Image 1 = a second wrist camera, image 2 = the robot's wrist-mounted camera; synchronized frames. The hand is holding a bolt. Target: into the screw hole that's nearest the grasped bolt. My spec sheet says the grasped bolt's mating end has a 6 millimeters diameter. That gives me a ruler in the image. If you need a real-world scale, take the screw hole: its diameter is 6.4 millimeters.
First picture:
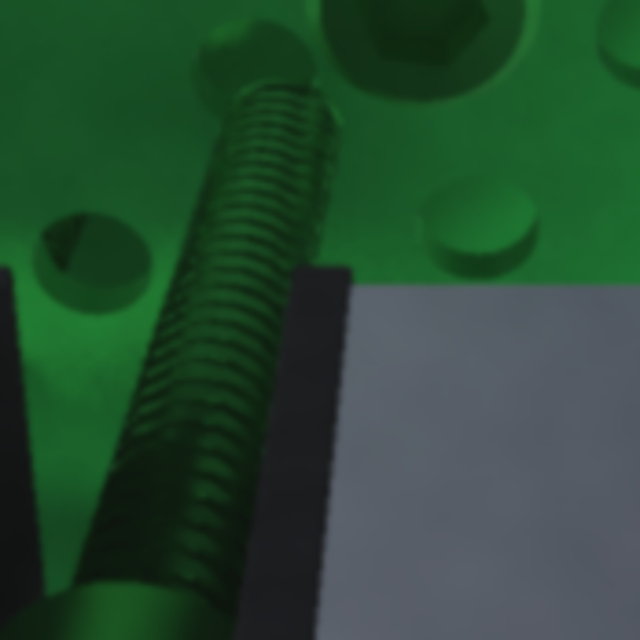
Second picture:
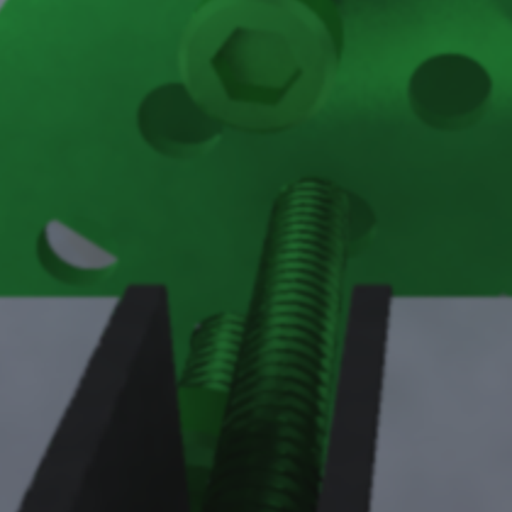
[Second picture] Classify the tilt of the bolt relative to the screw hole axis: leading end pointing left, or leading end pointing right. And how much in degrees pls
2° left
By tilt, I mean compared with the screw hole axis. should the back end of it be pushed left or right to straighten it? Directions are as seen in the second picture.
left
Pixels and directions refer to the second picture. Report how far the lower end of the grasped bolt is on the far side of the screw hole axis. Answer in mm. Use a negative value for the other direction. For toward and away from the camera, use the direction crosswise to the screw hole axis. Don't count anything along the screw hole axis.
-1.8
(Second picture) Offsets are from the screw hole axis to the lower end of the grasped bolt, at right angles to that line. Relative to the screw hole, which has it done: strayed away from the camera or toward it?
toward
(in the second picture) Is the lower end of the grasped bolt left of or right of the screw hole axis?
Left
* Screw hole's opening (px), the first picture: [254, 75]
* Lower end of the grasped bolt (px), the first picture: [283, 125]
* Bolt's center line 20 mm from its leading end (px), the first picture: [212, 394]
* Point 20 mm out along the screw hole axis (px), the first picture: [190, 328]
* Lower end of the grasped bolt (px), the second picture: [312, 208]
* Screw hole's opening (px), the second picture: [335, 224]
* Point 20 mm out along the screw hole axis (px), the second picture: [301, 407]
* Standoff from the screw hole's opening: 1.2 mm
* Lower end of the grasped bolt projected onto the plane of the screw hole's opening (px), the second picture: [314, 200]
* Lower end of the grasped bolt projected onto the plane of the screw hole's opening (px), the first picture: [286, 113]
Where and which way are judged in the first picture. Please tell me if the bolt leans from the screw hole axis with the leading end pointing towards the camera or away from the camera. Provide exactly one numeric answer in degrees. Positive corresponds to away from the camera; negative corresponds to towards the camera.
0
